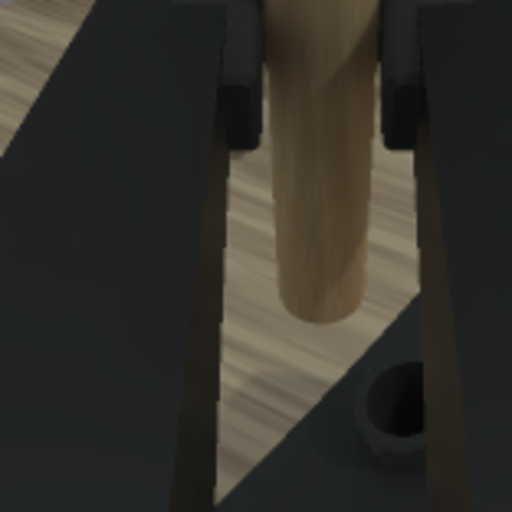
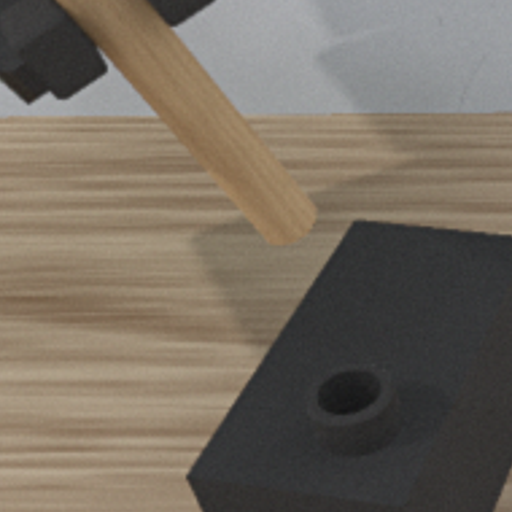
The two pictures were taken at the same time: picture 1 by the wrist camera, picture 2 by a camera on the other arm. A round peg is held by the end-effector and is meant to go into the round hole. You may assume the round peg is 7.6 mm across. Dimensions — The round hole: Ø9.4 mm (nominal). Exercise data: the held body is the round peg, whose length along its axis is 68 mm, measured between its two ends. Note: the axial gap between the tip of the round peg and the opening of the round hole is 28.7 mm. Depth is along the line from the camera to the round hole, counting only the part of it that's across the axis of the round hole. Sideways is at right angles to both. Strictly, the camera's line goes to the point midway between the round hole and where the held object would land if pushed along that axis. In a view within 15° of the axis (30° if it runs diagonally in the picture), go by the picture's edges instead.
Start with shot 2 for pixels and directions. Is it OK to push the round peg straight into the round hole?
No. Swing the round peg's top 18.5 deg to the right, pivoting on its leading end. Move the round peg 2.2 mm nearer to the camera. Then slide it straight in.
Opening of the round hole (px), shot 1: [408, 398]
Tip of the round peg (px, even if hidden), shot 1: [321, 291]
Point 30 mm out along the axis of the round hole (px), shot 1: [317, 264]
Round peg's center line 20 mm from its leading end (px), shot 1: [321, 163]
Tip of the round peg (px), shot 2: [293, 226]
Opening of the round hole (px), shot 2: [349, 392]
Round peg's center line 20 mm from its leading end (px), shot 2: [199, 114]
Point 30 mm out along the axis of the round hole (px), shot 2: [296, 227]
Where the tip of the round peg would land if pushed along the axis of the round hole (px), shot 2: [343, 383]
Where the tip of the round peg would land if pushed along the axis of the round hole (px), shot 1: [408, 416]
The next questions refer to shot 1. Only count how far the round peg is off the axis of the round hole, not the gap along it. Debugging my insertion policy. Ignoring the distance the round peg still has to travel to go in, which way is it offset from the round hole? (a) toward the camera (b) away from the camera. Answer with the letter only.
a
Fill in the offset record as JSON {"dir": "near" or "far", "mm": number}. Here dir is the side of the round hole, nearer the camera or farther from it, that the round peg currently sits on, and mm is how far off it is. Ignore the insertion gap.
{"dir": "near", "mm": 2.0}
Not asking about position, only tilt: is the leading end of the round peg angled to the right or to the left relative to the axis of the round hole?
Left
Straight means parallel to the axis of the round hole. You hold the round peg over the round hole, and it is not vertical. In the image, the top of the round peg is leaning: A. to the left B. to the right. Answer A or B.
B
